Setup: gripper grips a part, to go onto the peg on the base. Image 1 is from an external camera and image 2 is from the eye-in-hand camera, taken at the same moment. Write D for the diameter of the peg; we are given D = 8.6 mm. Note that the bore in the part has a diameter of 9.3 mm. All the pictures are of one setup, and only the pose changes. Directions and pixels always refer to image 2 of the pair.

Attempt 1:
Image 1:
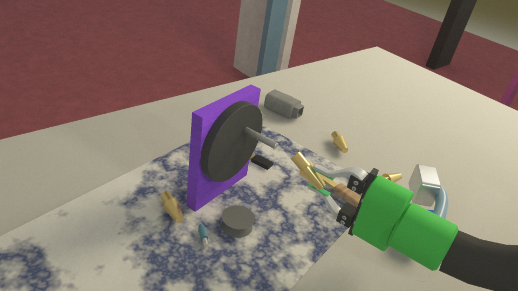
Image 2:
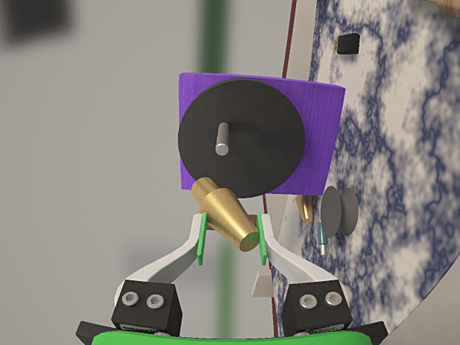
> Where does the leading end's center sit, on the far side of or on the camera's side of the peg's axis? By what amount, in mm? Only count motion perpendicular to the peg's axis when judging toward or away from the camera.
11.2 mm to the far side
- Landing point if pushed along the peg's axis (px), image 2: x=207, y=163

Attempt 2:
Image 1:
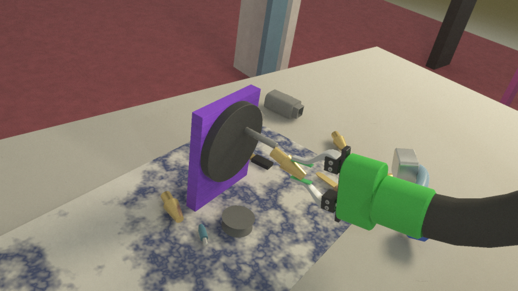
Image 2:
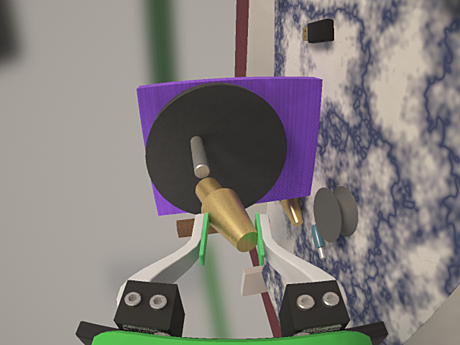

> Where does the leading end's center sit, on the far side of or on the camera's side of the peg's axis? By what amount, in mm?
9.8 mm to the far side
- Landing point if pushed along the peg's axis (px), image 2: x=206, y=186
